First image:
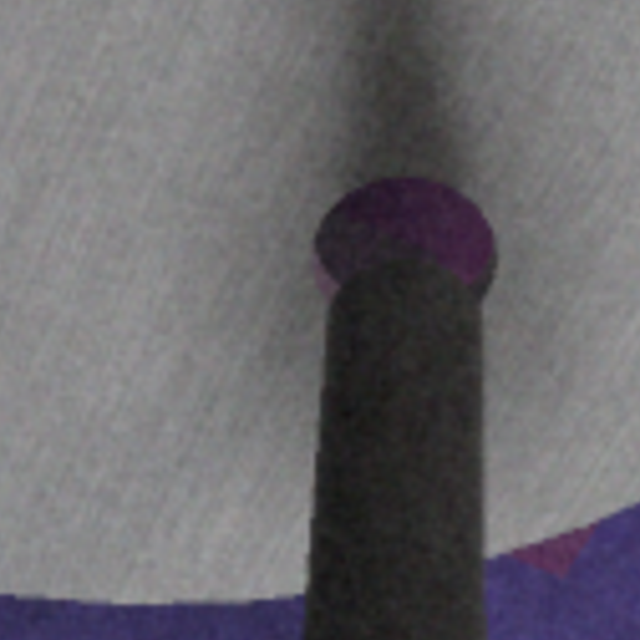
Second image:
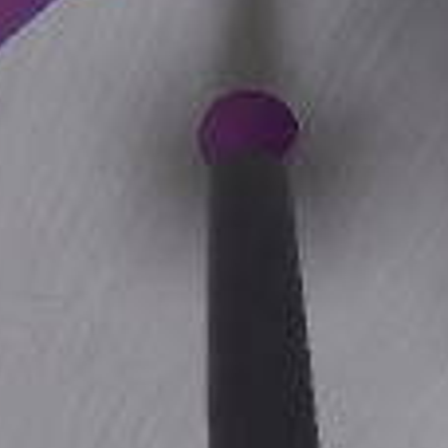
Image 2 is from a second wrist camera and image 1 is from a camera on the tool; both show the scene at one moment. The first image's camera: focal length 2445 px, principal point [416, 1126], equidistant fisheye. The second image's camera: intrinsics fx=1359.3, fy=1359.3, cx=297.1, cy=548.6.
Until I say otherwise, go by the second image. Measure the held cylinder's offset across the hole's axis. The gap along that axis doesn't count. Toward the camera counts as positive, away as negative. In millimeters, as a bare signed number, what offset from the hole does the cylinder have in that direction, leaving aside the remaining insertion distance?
-1

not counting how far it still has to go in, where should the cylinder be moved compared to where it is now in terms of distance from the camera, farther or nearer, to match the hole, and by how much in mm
nearer, 1 mm

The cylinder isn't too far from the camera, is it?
Yes, it is.

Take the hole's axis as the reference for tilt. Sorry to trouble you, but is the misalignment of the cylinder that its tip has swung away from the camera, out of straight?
Yes

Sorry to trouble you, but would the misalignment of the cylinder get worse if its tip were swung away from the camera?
Yes

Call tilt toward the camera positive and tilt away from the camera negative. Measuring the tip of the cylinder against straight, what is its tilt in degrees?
-3.9°
